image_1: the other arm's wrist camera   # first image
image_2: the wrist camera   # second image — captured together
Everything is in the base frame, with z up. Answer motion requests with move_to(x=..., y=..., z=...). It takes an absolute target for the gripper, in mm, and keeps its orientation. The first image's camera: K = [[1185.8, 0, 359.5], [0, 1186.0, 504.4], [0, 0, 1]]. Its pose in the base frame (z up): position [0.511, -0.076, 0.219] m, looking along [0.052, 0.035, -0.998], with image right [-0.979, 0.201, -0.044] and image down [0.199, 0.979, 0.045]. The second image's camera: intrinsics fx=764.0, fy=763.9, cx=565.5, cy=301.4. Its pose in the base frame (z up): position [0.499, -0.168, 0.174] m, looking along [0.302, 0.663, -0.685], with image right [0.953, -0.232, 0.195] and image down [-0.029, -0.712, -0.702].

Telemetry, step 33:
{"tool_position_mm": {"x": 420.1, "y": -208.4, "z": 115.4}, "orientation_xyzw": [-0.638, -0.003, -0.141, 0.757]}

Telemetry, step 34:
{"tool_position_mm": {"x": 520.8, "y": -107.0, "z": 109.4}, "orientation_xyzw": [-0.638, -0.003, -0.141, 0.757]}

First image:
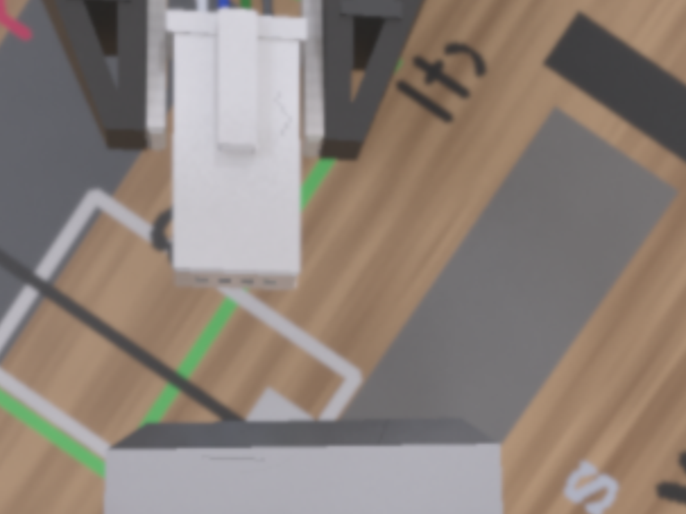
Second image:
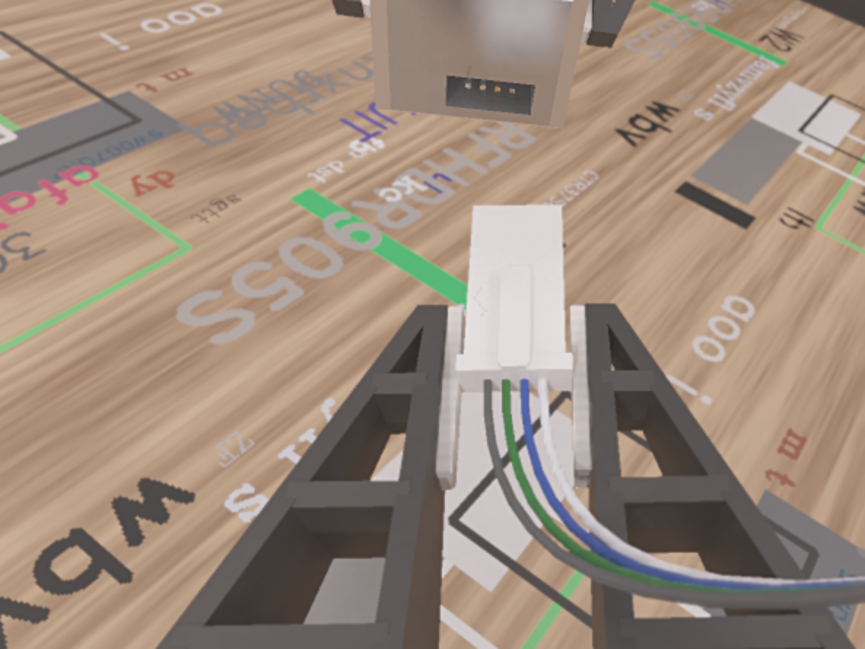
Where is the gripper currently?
{"x": 520.8, "y": -107.0, "z": 109.4}

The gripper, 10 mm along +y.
move_to(x=520.8, y=-97.0, z=109.4)

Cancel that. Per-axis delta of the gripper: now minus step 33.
{"x": 100.7, "y": 101.4, "z": -6.0}

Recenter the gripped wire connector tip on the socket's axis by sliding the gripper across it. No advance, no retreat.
move_to(x=516.0, y=-106.9, z=113.4)
